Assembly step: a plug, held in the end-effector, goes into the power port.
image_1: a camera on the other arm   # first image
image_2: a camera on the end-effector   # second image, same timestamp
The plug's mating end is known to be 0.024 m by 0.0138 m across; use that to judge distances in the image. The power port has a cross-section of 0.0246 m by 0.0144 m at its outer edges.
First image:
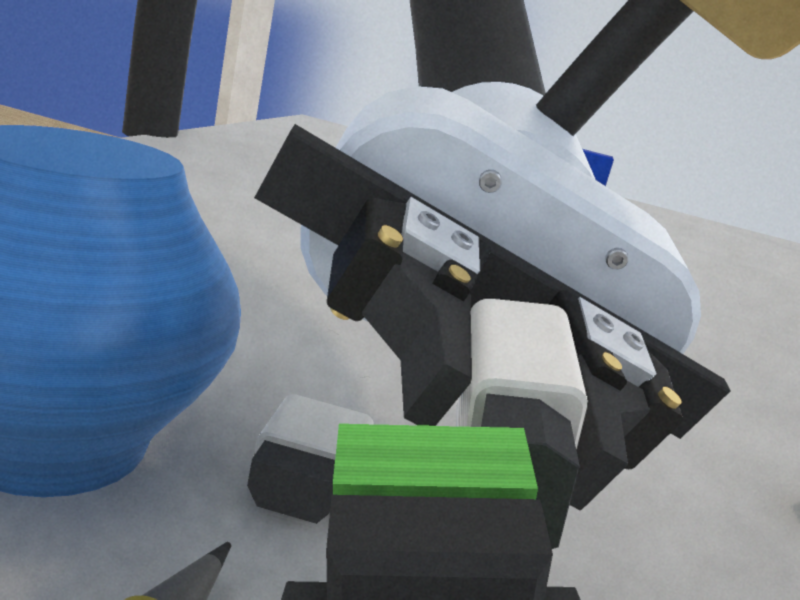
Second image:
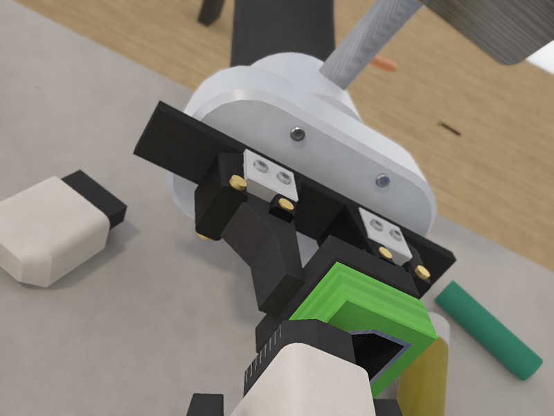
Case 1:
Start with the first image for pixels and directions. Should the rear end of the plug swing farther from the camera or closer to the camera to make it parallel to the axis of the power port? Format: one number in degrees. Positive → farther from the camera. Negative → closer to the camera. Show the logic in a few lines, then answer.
Tip at [523, 504]
30 mm back along its center line: [511, 386]
If it were straight, that would be at [499, 386]
The difference has a component of 1.8 px farther from the camera
At about 4.34 px/mm, that's 1.8 / 4.34 = 0.4 mm
Its rear end leans asin(0.4 / 30) = 1° that way, so its tip points closer to the camera
So: -1
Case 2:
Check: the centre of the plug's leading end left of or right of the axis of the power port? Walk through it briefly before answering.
Tip at [523, 504], power port at [424, 518]
Gap along the axis ≈ 2.9 mm
Pushed straight in, it lands at [526, 518]
Its miss has a component of 100.7 px right
Scale that way ≈ 6.78 px/mm
Offset = 100.7 / 6.78 = 14.9 mm
So: Right
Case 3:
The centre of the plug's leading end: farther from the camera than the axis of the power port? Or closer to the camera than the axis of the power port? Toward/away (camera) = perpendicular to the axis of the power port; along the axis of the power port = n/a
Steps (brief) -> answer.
The first image: tip at [523, 504], power port at [424, 518]
The second image: tip at [292, 357], power port at [345, 369]
Let g be the gap along the axis, d the offset away from the first image's camera, and s the offset to the right in the first image
s ≈ 14.9 mm
In the first image it looks 1.4 mm out along the axis: 0.72 g - 0.69 d + 0.06 s = 1.4
In the second image it looks -4.5 mm out along the axis: 0.78 g + 0.37 d - 0.51 s = -4.5
Solving: g = 2.9 mm, d = 2.3 mm
So: Farther
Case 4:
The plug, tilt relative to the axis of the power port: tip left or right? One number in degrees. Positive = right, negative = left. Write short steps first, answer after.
Tip at [523, 504]
30 mm back along its center line: [511, 386]
If it were straight, that would be at [499, 386]
The difference has a component of 12.5 px right
At about 5.41 px/mm, that's 12.5 / 5.41 = 2.3 mm
Its rear end leans asin(2.3 / 30) = 4° that way, so its tip points left
So: -4
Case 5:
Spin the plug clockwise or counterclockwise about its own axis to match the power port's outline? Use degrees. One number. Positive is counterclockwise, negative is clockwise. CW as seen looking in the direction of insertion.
-2
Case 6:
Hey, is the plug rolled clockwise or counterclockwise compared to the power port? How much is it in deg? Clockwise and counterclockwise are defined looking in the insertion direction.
2° counterclockwise
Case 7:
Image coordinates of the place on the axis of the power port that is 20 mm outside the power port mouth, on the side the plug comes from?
[420, 430]
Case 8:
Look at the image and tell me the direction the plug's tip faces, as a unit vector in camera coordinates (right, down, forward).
[-0.07, 0.48, -0.87]
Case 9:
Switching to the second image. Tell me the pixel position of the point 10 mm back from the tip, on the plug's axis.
[293, 396]
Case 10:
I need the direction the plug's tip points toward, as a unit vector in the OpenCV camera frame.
[0.00, -0.50, 0.87]
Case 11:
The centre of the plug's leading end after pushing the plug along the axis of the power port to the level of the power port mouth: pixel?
[290, 347]
